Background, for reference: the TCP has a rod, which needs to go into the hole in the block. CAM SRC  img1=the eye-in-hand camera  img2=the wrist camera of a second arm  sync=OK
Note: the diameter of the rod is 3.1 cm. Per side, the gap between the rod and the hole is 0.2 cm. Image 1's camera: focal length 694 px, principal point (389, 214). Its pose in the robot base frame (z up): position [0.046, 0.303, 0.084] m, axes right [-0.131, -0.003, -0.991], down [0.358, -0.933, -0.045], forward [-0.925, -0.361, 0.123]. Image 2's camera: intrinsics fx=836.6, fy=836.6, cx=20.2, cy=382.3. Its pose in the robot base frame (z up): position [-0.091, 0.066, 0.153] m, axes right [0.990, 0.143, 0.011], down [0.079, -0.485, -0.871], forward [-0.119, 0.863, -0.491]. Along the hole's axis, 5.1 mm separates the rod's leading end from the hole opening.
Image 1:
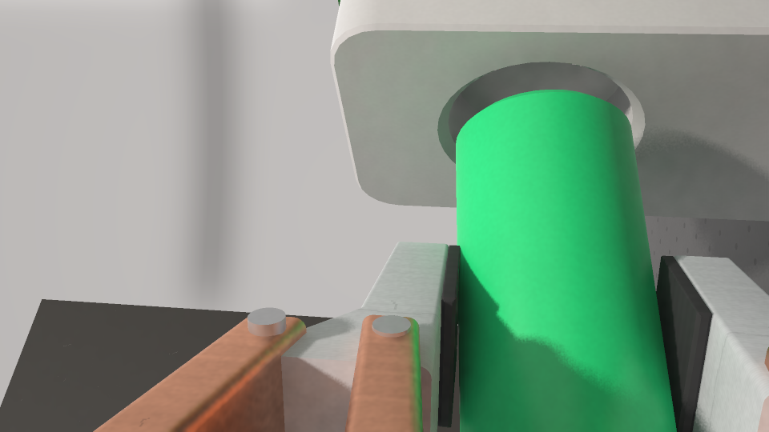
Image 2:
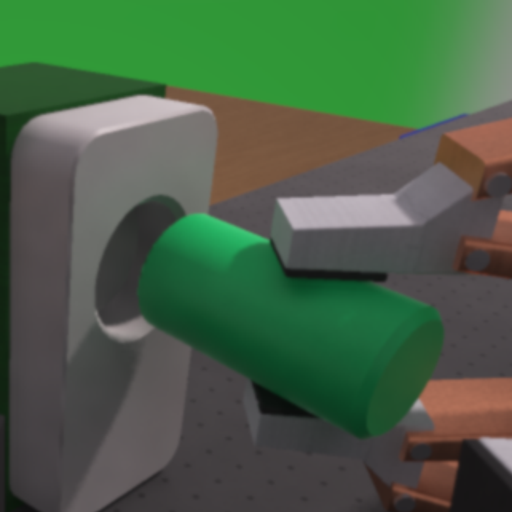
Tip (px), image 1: (540, 134)
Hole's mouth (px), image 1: (538, 133)
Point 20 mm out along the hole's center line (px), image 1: (539, 221)
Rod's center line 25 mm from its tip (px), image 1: (551, 261)
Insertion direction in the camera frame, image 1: [0.10, -0.85, 0.52]
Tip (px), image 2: (175, 269)
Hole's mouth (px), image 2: (144, 270)
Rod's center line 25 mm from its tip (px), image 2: (254, 306)
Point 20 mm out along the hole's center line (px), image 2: (210, 293)
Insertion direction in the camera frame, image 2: [-0.70, -0.36, 0.62]
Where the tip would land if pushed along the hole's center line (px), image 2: (159, 264)
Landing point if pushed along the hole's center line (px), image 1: (540, 112)
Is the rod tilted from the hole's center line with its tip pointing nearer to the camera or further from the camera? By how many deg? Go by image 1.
Nearer, 6°
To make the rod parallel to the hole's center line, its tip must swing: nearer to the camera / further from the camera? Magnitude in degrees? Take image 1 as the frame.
Further, 6°
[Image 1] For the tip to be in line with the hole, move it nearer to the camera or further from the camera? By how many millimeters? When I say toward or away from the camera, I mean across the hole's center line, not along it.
Further, 6.1 mm
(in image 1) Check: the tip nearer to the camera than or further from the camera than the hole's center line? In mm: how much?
Nearer, 6.1 mm
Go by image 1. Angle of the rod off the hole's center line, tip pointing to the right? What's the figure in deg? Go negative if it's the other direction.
-3
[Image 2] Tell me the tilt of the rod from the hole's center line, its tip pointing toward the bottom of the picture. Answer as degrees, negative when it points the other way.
-6
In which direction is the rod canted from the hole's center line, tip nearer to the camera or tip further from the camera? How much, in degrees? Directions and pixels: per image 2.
Further, 3°
